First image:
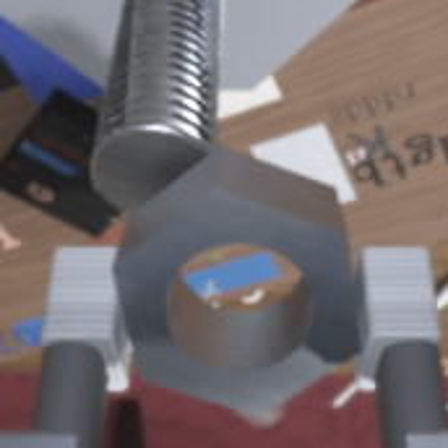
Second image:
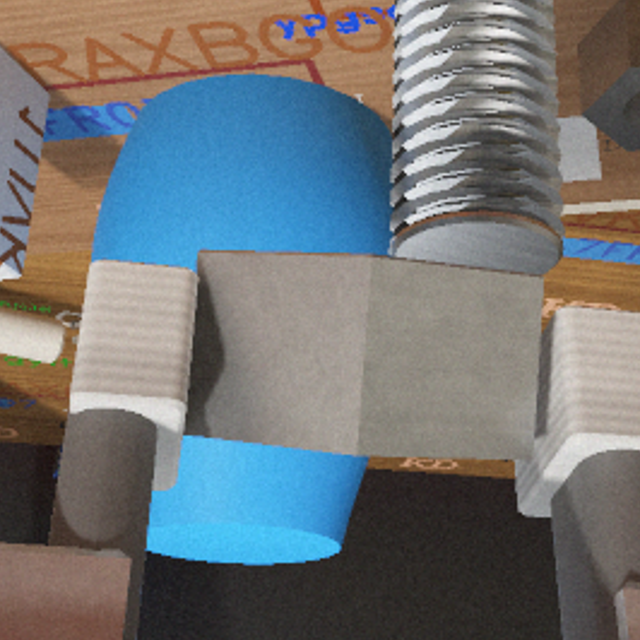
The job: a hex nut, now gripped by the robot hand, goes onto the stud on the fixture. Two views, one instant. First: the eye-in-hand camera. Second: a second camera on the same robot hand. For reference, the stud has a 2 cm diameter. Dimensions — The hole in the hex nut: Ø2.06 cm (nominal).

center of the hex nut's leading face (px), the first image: x=241, y=254
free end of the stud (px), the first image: x=152, y=176
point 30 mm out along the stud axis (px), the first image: x=133, y=330
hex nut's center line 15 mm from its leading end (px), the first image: x=239, y=303
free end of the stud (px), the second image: x=476, y=257
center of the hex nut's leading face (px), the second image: x=370, y=269
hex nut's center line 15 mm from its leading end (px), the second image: x=359, y=420
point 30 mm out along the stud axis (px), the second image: x=480, y=527
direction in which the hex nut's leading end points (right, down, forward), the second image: [0.07, -0.99, 0.08]
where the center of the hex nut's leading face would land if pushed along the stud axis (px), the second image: x=372, y=205
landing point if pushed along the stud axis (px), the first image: x=241, y=223
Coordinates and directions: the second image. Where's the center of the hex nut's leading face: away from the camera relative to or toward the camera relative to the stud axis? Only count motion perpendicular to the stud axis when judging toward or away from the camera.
toward
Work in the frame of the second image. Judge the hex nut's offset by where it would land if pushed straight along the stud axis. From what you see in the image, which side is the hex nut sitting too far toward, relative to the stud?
The left
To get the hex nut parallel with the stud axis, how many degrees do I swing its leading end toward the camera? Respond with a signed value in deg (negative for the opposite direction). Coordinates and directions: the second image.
-19
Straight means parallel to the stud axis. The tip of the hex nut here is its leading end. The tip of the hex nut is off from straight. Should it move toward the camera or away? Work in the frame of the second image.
away
